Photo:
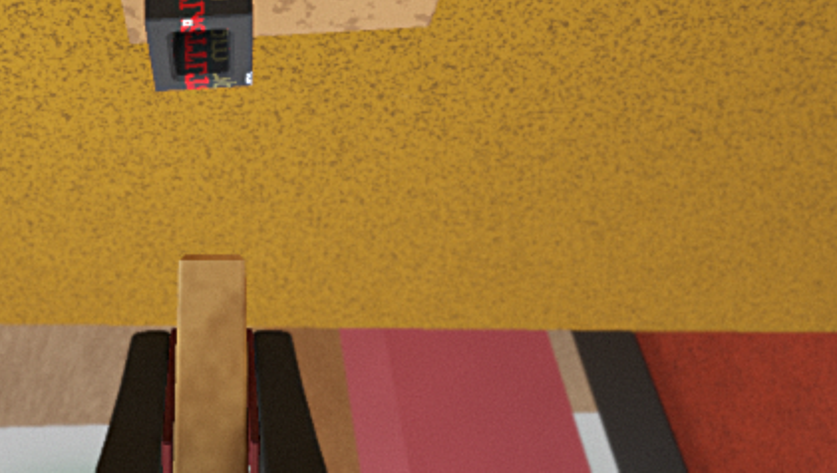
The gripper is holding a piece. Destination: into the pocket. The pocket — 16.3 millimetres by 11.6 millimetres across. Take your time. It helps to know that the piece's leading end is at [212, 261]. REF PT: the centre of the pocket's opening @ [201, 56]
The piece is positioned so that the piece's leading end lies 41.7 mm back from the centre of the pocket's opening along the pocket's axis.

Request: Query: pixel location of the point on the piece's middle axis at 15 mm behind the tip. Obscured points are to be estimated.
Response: [211, 359]
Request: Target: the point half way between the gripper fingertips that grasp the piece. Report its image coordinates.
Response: [211, 342]
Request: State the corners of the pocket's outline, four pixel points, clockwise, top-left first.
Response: [170, 34], [229, 30], [230, 76], [175, 79]
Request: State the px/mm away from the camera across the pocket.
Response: 2.8
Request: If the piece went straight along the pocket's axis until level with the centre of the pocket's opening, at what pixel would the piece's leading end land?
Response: [201, 58]
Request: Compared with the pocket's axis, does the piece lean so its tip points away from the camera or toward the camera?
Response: toward
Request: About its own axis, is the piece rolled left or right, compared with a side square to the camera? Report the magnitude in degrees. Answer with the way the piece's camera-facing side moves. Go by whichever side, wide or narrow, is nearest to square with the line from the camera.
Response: 0.0°
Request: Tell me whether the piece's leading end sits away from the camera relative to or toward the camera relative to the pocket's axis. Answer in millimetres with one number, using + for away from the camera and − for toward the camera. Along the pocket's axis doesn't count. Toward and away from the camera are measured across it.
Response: 0.9
